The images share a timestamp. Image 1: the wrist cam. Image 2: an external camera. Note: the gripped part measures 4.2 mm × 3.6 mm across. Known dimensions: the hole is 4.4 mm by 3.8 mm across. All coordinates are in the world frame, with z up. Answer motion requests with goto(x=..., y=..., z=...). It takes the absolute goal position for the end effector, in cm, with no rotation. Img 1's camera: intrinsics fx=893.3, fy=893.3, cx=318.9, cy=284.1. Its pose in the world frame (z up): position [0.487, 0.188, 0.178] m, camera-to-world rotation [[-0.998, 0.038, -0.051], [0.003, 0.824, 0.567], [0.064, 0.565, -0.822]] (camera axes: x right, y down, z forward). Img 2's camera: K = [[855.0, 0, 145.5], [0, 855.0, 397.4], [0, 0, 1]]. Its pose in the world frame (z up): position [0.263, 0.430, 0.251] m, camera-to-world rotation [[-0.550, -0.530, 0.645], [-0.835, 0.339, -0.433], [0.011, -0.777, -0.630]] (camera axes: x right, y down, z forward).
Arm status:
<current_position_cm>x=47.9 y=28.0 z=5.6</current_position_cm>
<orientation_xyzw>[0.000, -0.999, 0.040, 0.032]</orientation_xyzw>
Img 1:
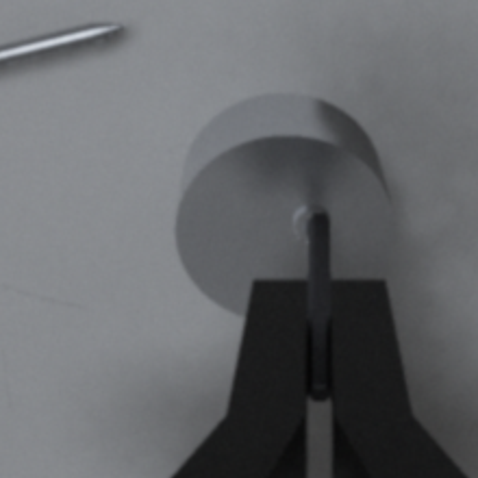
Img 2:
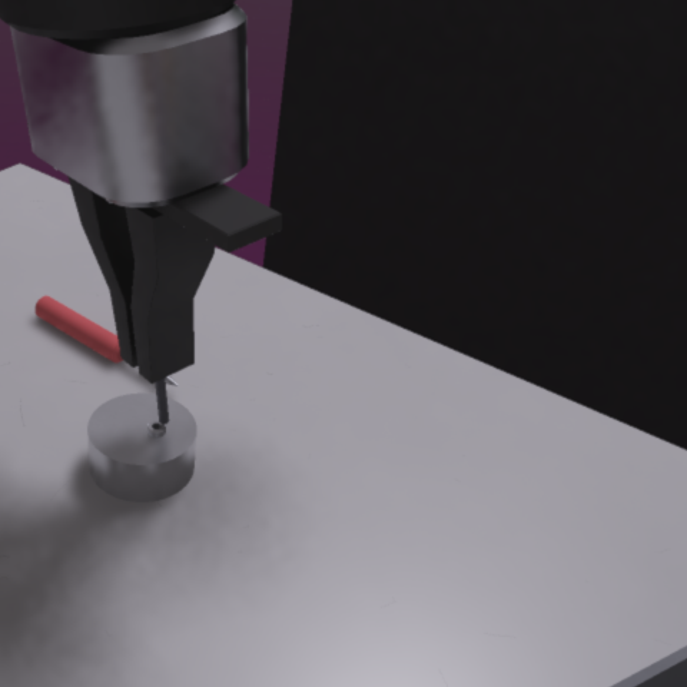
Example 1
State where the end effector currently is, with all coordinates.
x=47.9 y=28.0 z=5.6

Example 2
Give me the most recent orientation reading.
[0.000, -0.999, 0.040, 0.032]

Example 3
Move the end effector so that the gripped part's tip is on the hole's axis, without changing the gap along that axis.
goto(x=48.0, y=28.3, z=5.6)
